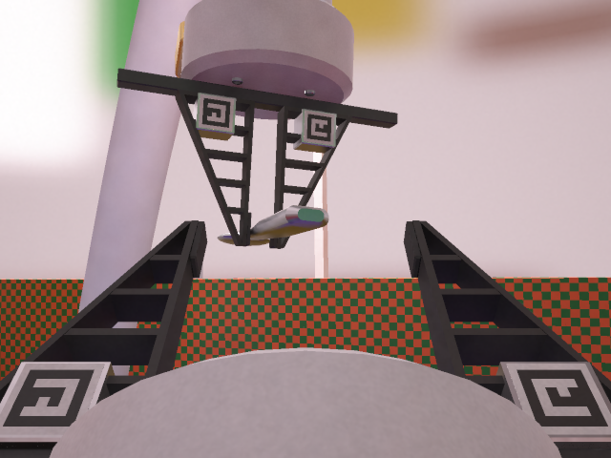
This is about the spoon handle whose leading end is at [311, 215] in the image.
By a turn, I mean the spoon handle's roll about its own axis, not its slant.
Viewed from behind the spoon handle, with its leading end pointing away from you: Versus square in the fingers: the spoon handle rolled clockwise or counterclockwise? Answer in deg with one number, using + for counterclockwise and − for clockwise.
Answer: 1
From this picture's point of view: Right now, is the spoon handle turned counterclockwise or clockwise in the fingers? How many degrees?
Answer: clockwise, 1 degree
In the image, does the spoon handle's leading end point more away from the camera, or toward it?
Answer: toward
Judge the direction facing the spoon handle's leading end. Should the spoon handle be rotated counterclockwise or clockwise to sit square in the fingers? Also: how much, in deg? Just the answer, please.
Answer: counterclockwise, 1 degree
